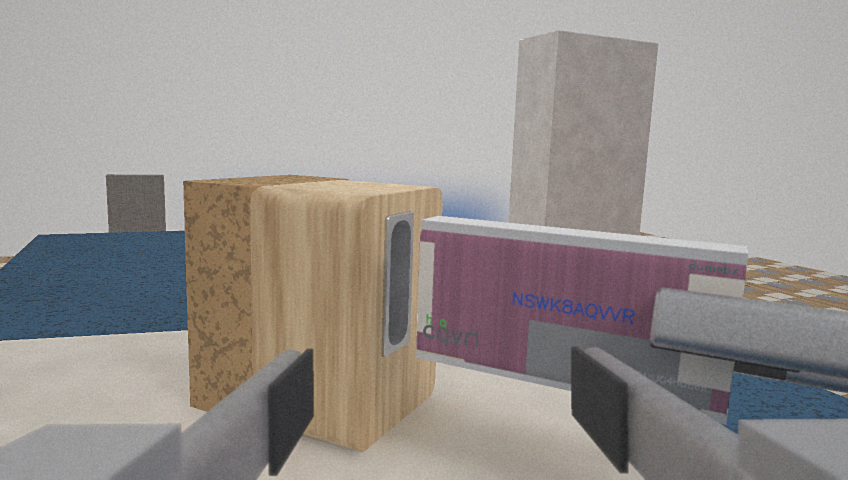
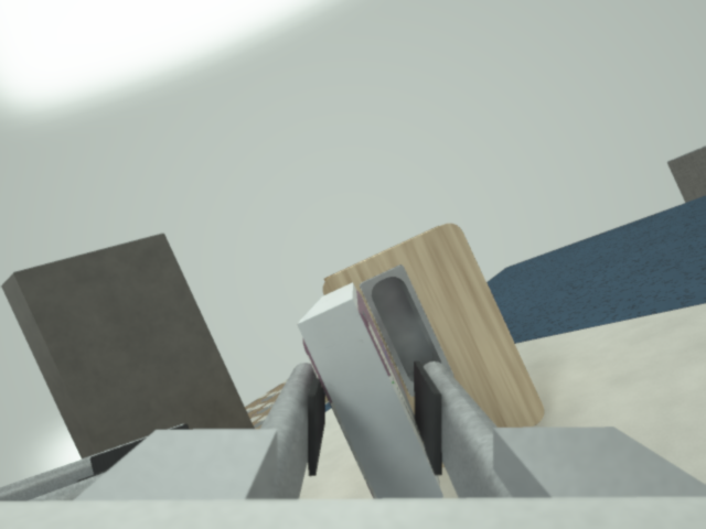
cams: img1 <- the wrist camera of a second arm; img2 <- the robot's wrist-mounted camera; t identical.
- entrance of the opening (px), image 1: (399, 283)
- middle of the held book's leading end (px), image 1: (427, 287)
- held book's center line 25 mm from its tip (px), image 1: (485, 296)
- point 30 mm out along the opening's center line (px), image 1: (460, 292)
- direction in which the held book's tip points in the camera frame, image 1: [-0.89, -0.11, 0.43]
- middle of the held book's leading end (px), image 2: (363, 345)
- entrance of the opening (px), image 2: (407, 331)
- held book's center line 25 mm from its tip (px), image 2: (364, 354)
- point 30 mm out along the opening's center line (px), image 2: (413, 339)
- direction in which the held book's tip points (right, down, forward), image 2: [0.00, 0.00, 1.00]
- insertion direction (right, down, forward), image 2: [0.00, 0.00, 1.00]
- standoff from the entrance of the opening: 24.6 mm
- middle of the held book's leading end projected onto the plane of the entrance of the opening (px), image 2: (362, 337)
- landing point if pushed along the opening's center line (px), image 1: (375, 279)
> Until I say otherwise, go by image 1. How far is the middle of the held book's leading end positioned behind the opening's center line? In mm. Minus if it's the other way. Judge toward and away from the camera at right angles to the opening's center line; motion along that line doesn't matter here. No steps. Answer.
-22.8
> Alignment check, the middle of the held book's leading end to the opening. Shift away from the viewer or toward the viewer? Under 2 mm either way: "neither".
away
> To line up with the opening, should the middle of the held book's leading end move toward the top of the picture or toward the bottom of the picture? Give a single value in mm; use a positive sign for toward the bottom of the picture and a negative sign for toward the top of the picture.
+0.1
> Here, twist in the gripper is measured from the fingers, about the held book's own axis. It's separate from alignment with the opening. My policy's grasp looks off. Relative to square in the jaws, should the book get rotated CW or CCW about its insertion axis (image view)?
CW
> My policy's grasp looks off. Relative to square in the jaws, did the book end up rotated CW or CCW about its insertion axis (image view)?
CCW
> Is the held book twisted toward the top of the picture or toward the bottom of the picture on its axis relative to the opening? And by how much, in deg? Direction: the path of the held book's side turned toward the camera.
0°
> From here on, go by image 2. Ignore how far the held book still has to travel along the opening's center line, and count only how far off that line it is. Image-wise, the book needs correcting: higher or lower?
Higher
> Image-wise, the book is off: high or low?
Low
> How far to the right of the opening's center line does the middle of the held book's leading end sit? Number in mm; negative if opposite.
-22.6
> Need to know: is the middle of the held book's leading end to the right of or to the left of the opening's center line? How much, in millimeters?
22.6 mm left
